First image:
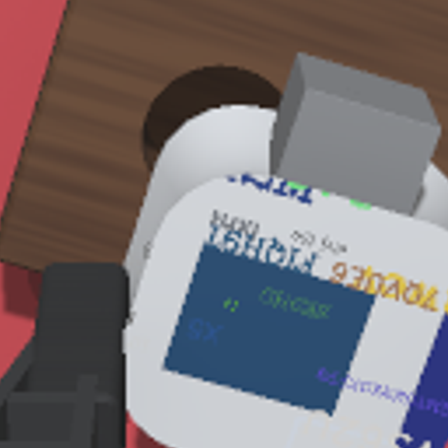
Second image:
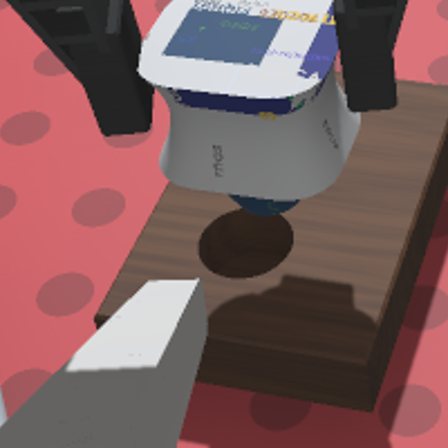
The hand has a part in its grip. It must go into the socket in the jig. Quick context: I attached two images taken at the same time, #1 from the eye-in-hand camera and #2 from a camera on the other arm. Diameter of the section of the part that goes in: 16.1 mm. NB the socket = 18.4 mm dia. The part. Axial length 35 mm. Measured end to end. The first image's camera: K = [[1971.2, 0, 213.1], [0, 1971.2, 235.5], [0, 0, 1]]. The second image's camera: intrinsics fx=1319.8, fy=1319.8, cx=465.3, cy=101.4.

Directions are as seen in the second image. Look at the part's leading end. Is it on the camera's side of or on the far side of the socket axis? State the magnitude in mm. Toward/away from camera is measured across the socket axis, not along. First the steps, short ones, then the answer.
The second image: tip at (270, 192), socket at (245, 242)
The first image: tip at (284, 214), socket at (220, 141)
Let g be the gap along the axis, d the offset away from the second image's camera, and s the offset to the right in the second image
s ≈ 6.2 mm
In the second image it looks 7.9 mm out along the axis: 0.69 g + 0.73 d - 0.01 s = 7.9
In the first image it looks 8.4 mm out along the axis: 0.32 g - 0.94 d - 0.1 s = 8.4
Solving: g = 15.9 mm, d = -4.2 mm
Final answer: Camera's side, 4.2 mm
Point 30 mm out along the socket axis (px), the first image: (225, 236)
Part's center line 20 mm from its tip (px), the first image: (295, 280)
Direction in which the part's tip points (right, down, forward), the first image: [-0.02, -0.34, 0.94]
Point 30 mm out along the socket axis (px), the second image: (222, 127)
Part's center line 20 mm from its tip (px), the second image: (256, 108)
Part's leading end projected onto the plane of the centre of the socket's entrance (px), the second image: (281, 251)
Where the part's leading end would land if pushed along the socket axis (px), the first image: (278, 165)
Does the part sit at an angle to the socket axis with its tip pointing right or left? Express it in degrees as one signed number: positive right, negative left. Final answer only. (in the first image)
0
